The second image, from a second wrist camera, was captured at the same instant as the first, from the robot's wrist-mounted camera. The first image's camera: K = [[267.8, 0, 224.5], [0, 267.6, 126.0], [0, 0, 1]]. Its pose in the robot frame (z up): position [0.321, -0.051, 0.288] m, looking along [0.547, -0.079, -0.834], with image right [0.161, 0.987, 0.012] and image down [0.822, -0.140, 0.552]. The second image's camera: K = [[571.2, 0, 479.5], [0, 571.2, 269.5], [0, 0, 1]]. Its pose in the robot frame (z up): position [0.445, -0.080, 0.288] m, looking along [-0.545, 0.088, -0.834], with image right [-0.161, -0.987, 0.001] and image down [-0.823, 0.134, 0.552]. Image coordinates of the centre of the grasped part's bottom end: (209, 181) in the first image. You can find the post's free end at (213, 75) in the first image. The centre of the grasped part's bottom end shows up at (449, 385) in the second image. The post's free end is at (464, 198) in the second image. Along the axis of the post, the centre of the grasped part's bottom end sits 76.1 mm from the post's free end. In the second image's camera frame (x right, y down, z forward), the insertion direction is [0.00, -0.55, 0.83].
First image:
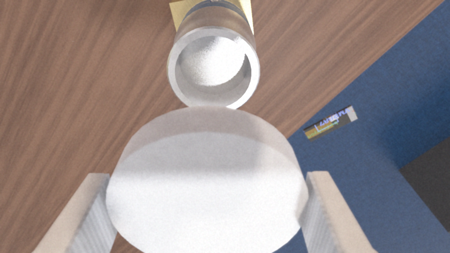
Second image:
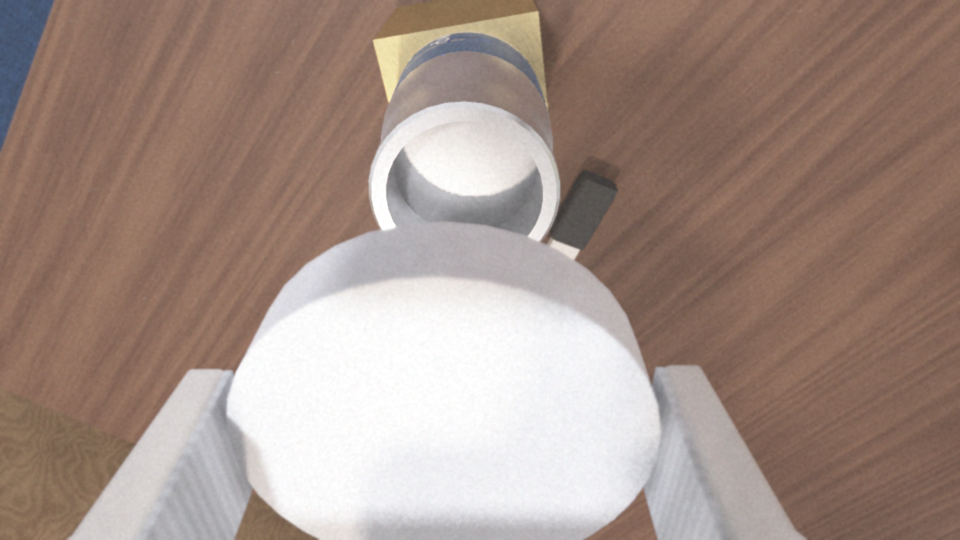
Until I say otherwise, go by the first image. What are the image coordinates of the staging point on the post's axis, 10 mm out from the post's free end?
(212, 82)
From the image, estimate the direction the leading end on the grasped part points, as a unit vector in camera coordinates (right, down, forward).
[-0.02, -0.55, 0.83]
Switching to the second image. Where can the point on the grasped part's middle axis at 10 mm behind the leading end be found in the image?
(445, 436)
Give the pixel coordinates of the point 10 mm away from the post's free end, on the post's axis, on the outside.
(463, 215)
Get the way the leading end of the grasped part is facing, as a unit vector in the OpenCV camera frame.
[0.01, -0.55, 0.83]
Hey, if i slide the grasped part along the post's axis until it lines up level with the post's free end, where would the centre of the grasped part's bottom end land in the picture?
(462, 178)
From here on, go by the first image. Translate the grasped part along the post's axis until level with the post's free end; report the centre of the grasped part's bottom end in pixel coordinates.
(214, 84)
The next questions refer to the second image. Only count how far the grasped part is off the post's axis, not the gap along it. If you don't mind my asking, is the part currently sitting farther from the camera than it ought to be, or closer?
closer
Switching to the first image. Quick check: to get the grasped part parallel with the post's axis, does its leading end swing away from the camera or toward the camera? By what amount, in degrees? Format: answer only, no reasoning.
0°
